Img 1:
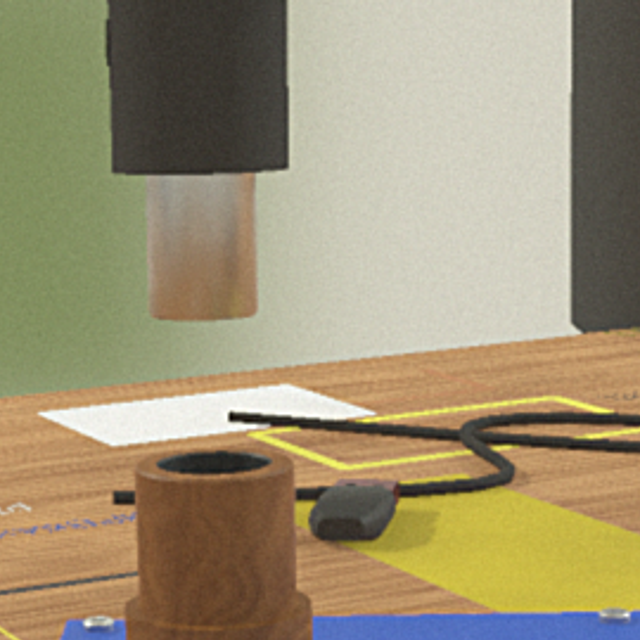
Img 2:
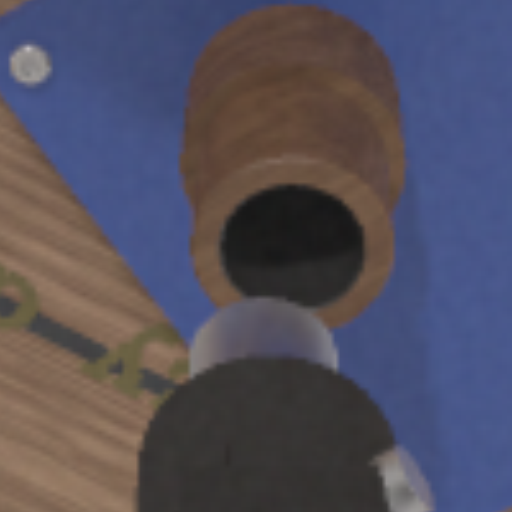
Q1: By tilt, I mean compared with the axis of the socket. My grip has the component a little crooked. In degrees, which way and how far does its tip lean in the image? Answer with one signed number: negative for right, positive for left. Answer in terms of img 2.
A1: 2.2°

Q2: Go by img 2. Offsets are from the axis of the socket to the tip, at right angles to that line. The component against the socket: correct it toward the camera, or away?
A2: toward the camera

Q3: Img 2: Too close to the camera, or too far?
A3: Too far.

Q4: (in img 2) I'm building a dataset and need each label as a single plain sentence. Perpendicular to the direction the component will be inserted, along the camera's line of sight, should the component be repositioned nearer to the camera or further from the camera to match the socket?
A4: It should be repositioned nearer to the camera.

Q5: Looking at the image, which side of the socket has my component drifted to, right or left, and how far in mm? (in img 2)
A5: Left, 2.7 mm
